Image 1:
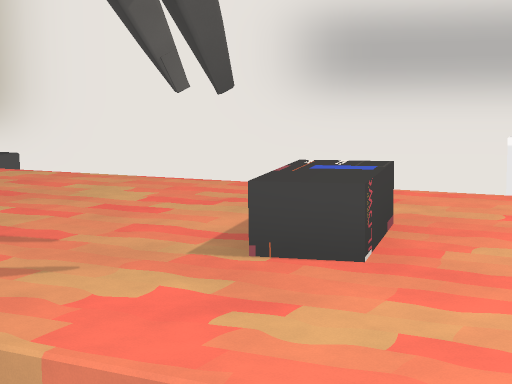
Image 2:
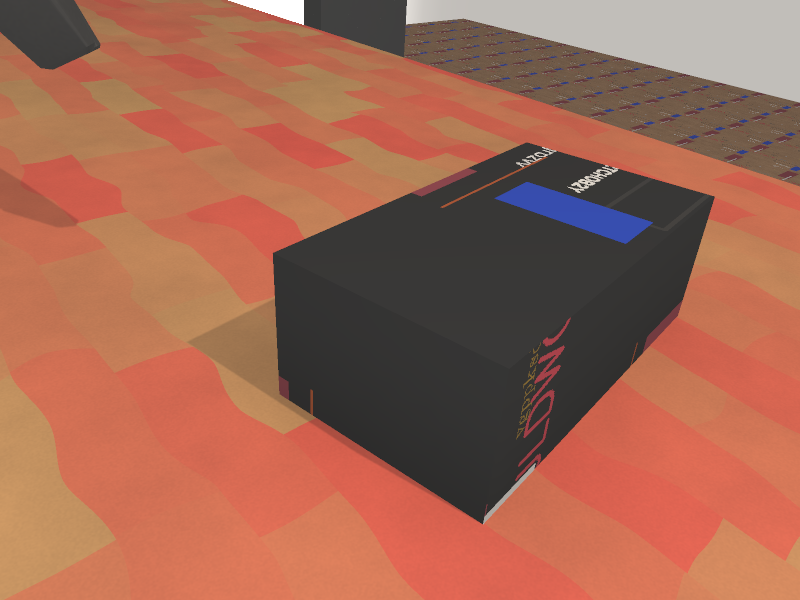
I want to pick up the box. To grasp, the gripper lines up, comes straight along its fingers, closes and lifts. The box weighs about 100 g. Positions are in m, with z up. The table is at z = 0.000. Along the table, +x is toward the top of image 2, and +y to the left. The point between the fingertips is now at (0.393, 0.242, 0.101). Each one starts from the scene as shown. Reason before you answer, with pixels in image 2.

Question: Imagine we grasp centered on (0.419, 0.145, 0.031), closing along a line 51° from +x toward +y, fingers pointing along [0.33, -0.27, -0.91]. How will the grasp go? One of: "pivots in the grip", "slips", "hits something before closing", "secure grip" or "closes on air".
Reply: Open fingertips: (424, 223) and (643, 309)
Their height above the table: 0.031 m
Way in: clear.
The fingers overlap it by 0.019 m from their tips.
Width at the pads: 0.070 m
Once gripped, the pads press on it head-on.
Weight: about 100 g
Center of mass: (509, 289)
The pads can hold that.
Answer: secure grip

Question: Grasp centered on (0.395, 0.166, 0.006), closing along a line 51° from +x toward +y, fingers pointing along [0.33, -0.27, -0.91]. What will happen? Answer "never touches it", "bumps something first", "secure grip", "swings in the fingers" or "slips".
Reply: Open fingertips: (356, 321) and (570, 432)
Their height above the table: 0.006 m
Way in: clear.
The fingers overlap it by 0.046 m from their tips.
Width at the pads: 0.070 m
Once gripped, the pads press on it head-on.
Weight: about 100 g
Center of mass: (509, 289)
The pads can hold that.
Answer: secure grip
